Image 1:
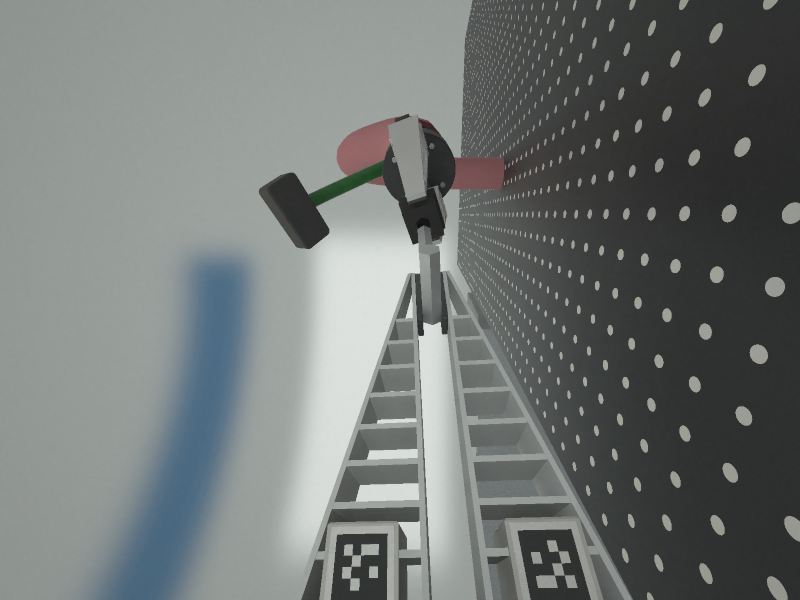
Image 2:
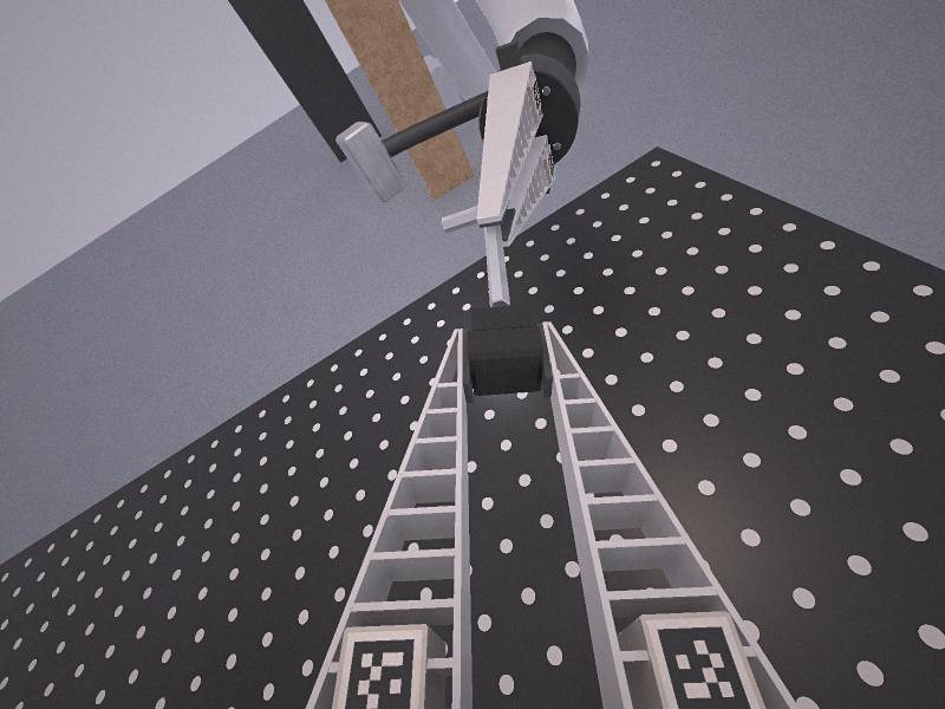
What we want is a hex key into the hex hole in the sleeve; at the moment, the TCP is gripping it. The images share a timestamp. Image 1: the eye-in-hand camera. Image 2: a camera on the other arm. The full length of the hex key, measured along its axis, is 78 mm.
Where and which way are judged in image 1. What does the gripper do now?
Turn the hex key 14 degrees counterclockwise, as seen from its rear end. Then push it straight in.
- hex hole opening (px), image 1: (423,224)
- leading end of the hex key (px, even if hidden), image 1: (424,231)
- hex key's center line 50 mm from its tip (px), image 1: (428,277)
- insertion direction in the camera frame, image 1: [0.01, -0.55, 0.83]
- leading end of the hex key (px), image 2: (500,307)
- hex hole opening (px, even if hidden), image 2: (501,326)
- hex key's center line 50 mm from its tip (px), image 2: (493,236)
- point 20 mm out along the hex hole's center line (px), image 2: (498,291)
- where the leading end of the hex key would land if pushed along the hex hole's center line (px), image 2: (502,326)
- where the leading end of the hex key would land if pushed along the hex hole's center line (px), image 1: (423,224)
